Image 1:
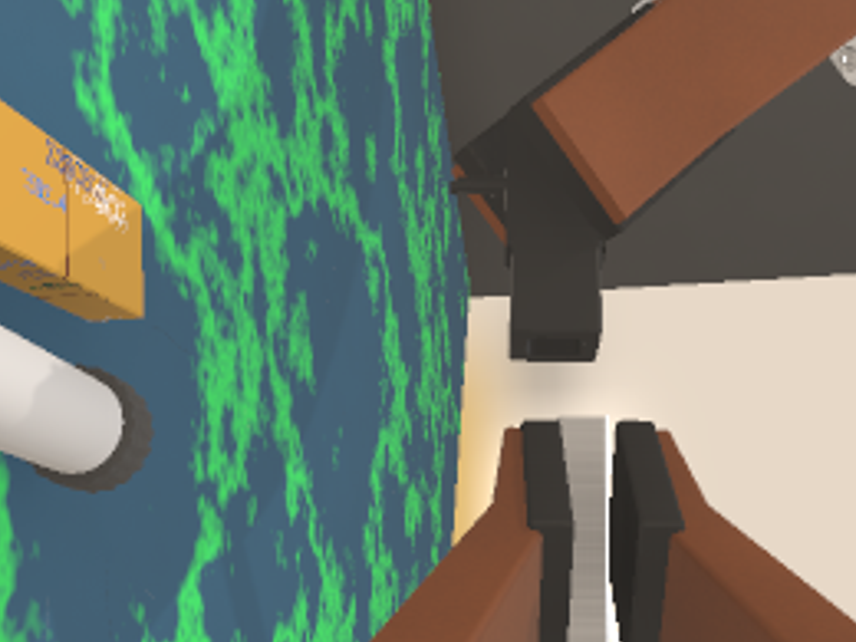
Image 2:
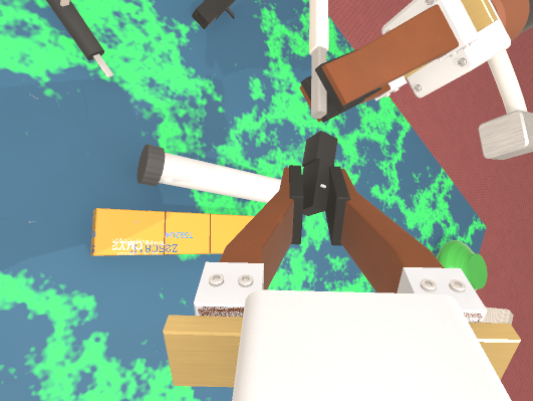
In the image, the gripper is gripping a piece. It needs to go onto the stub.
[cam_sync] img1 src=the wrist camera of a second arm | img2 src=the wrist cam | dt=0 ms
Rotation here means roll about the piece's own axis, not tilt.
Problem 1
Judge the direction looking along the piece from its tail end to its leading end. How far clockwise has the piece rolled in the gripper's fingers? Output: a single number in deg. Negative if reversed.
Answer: 28

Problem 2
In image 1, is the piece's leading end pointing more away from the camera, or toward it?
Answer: Toward

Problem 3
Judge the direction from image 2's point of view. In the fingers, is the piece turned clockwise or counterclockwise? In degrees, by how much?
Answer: 28 degrees clockwise

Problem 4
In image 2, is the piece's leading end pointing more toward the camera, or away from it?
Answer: Away

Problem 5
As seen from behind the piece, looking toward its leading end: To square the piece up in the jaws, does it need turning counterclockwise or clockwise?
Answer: Counterclockwise
